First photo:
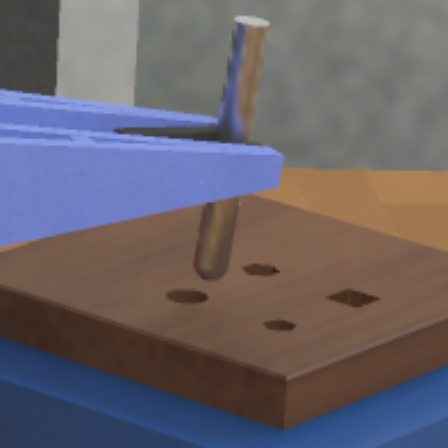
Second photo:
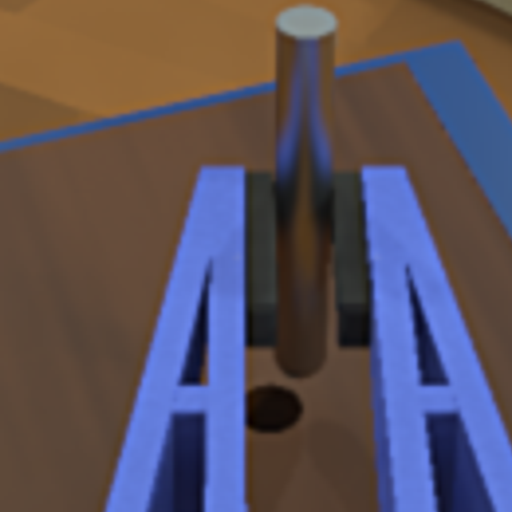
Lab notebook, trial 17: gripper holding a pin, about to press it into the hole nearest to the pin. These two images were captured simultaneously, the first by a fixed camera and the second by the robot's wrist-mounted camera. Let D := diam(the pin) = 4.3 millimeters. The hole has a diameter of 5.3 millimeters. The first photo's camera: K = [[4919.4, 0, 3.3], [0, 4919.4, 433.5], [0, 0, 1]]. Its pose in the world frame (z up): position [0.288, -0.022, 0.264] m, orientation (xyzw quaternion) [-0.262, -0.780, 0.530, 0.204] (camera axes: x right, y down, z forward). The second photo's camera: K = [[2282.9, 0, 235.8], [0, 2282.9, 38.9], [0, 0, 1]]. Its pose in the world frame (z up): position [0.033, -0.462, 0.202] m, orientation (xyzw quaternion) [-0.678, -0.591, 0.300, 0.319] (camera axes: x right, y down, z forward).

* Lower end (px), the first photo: (208, 279)
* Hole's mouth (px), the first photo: (186, 296)
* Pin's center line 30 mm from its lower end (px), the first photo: (248, 44)
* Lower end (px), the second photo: (299, 372)
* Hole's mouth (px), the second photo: (270, 408)
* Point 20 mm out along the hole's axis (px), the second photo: (264, 225)
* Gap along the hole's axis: 2.7 mm
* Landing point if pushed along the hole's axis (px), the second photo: (300, 395)
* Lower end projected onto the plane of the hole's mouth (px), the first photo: (207, 300)
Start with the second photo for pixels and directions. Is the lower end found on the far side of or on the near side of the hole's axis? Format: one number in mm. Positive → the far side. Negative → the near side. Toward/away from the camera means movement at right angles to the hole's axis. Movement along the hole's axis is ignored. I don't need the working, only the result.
1.4
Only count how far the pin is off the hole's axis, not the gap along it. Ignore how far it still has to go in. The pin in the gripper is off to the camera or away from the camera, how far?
Away from the camera, 1.4 mm.
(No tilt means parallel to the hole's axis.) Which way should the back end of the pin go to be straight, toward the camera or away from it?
Toward the camera, by 6.2°.
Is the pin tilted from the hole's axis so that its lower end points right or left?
Left
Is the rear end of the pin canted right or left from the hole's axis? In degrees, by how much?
Right, 1.7 degrees
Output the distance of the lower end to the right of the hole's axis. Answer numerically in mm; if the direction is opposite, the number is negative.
2.4
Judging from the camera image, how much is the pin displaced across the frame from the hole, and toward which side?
2.4 mm toward the right
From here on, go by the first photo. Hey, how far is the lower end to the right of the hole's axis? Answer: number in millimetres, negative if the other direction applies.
2.5
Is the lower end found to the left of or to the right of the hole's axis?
Right
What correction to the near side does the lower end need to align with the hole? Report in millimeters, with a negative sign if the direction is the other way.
-1.2
